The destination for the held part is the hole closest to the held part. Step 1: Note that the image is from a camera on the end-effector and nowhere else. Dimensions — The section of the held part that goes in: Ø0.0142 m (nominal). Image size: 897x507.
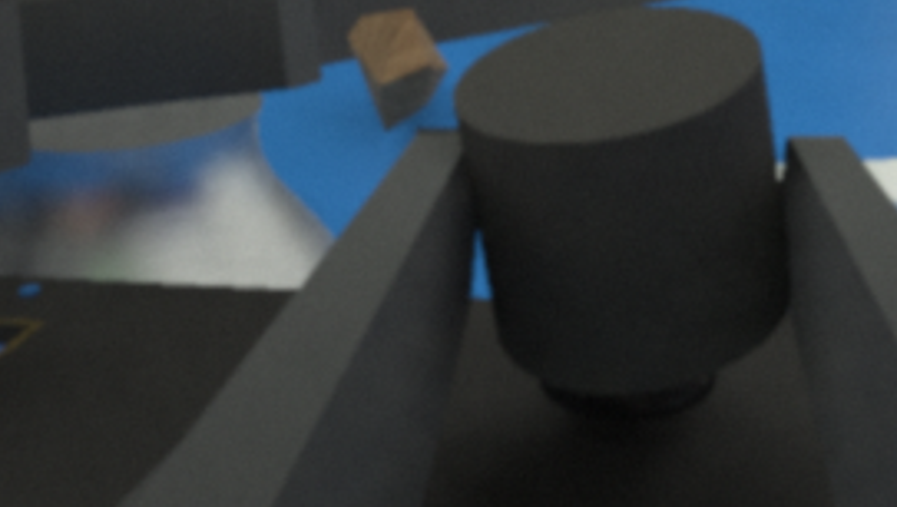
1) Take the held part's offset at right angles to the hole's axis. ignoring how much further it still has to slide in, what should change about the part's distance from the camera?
make it farther
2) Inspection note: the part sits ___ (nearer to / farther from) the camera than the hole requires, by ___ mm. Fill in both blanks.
Nearer to, 2.7 mm
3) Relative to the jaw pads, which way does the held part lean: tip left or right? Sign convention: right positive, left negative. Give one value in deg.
9
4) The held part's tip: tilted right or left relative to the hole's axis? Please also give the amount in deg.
Right, 9°
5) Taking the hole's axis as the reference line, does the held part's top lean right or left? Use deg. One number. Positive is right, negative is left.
-9
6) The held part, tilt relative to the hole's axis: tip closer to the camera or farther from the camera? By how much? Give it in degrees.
Farther, 9°
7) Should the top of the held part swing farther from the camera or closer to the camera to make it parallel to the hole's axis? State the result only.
Farther
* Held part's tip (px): (658, 378)
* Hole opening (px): (627, 375)
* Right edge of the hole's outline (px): (716, 376)
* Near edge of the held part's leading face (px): (659, 411)
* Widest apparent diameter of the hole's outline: 178 px
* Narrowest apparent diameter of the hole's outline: 87 px
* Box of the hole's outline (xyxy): [538, 335, 715, 422]
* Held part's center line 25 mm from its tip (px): (615, 119)
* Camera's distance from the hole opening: 13.6 cm
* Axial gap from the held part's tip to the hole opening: 1.1 mm
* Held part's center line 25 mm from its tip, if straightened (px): (659, 100)
